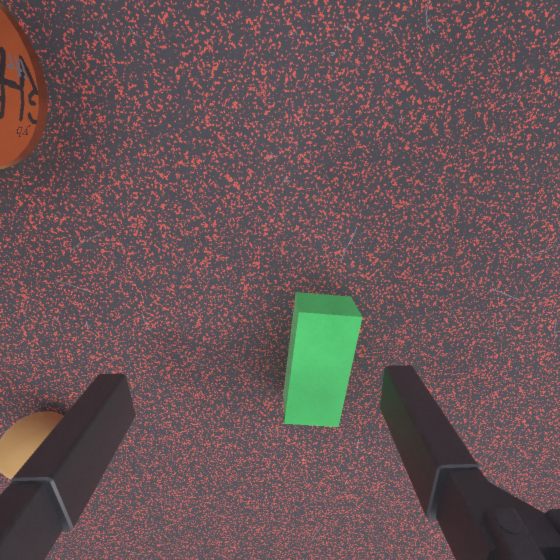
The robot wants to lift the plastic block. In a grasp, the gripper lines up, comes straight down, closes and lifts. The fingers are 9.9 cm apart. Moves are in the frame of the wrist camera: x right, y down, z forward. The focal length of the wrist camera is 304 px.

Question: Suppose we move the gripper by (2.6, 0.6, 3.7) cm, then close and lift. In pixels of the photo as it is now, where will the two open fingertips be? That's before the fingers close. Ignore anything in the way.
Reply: (216, 380) and (407, 375)

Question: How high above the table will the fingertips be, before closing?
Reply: 0.8 cm

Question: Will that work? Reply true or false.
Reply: true

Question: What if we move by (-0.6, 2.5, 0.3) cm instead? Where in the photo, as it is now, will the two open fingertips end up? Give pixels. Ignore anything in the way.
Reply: (119, 454) and (362, 447)

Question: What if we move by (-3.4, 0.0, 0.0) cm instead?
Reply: (45, 395) and (295, 388)
